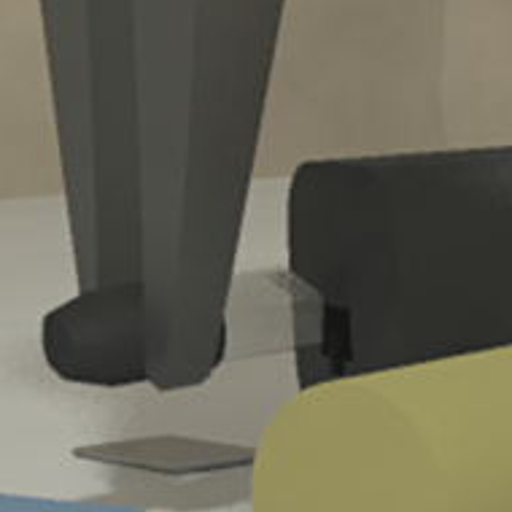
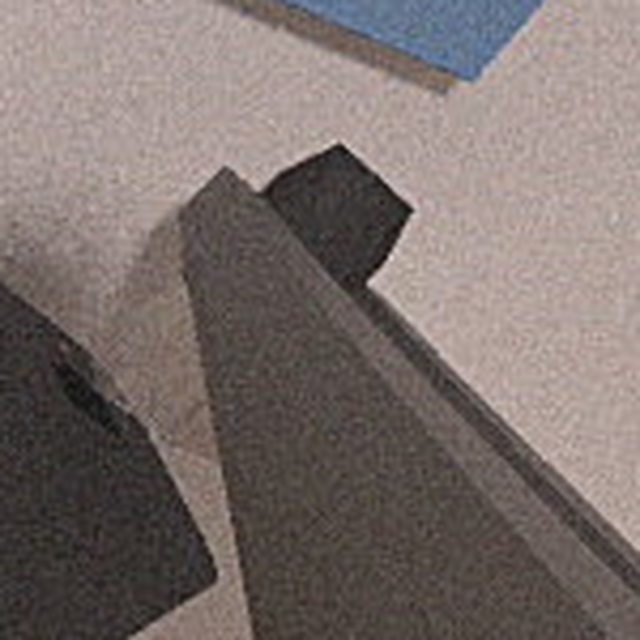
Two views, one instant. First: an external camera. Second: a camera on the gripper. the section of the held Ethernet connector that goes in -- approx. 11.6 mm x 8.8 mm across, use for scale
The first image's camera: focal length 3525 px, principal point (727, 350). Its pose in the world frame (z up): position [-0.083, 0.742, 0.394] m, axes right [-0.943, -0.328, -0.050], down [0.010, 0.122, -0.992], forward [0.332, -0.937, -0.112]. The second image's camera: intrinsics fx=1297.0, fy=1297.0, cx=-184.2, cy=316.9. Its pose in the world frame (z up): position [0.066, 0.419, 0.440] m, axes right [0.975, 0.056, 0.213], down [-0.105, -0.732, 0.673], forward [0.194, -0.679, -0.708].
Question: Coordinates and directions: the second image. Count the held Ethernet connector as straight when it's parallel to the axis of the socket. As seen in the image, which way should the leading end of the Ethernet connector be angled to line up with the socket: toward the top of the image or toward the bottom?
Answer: top
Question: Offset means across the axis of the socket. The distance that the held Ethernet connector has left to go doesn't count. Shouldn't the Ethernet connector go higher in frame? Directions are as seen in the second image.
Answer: Yes
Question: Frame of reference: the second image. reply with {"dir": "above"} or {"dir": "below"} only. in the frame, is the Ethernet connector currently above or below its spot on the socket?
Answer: {"dir": "below"}
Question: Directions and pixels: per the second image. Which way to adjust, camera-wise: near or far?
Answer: Far.
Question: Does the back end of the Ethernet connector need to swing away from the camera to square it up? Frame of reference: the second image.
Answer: Yes
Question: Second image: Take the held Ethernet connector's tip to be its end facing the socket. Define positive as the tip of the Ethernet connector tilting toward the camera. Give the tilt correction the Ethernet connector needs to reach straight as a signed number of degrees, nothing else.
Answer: 3
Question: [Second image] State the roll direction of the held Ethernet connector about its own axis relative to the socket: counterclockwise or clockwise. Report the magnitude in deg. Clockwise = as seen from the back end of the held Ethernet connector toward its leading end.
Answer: clockwise, 19°
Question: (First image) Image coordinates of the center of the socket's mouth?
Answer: (335, 332)
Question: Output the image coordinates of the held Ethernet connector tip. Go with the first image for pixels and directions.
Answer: (303, 302)
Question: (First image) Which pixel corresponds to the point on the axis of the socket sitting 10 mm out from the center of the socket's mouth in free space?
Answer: (265, 339)
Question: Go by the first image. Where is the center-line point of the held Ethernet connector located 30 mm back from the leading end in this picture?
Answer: (99, 339)
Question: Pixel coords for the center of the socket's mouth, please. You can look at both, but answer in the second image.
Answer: (87, 401)
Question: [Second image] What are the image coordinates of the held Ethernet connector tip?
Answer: (130, 406)
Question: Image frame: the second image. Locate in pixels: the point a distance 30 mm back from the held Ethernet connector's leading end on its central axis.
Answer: (333, 216)
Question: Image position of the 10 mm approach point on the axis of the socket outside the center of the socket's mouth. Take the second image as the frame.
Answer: (156, 351)
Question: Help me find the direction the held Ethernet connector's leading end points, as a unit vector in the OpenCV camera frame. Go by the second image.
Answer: [-0.62, 0.69, 0.38]
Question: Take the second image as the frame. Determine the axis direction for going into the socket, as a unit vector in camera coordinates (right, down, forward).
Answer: [-0.72, 0.60, 0.35]
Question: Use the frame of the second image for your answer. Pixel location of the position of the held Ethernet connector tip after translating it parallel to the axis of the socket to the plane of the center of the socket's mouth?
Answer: (99, 428)
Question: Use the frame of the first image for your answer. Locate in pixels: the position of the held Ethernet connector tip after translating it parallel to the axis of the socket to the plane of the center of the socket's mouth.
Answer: (334, 299)
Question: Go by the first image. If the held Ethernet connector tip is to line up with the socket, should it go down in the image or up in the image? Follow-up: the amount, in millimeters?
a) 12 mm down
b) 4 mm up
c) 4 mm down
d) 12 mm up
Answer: c
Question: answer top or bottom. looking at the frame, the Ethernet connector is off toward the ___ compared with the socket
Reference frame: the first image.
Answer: top
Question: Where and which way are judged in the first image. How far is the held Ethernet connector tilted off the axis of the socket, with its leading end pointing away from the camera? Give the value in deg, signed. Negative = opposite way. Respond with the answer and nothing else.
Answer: +7
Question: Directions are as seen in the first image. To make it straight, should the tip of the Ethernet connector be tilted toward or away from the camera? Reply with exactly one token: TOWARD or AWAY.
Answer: TOWARD
